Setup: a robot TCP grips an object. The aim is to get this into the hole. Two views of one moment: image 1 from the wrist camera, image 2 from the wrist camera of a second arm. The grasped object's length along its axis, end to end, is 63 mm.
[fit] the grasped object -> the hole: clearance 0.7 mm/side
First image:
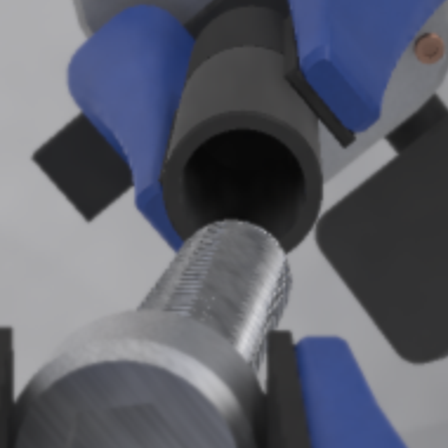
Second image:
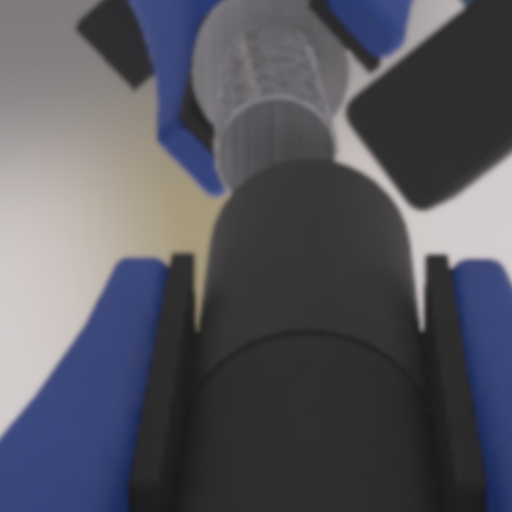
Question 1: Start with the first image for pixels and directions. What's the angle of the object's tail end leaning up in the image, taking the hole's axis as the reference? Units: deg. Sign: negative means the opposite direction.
4
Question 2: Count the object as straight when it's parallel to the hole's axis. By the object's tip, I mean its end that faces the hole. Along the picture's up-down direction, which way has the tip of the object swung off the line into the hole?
Downward
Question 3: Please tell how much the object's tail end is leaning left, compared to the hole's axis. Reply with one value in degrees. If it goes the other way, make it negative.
6
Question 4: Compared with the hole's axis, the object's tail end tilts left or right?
left
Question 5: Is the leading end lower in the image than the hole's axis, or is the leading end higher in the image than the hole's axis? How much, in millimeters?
lower, 4.2 mm
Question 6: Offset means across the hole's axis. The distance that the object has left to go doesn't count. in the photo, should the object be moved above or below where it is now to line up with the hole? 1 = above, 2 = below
1
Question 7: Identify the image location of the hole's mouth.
(242, 190)
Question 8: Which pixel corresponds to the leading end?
(233, 276)
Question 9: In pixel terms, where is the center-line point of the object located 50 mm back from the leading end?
(154, 418)
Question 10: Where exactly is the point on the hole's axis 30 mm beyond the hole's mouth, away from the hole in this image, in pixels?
(236, 269)
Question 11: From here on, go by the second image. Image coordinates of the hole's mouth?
(310, 253)
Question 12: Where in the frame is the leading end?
(277, 157)
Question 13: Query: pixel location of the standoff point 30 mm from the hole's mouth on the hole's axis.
(311, 148)
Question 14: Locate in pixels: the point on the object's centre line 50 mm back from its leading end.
(271, 75)
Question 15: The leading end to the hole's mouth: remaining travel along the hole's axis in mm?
18.2 mm
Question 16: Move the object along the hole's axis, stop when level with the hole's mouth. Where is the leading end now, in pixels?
(273, 221)
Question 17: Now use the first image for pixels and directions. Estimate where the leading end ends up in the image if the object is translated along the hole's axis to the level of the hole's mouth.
(237, 228)
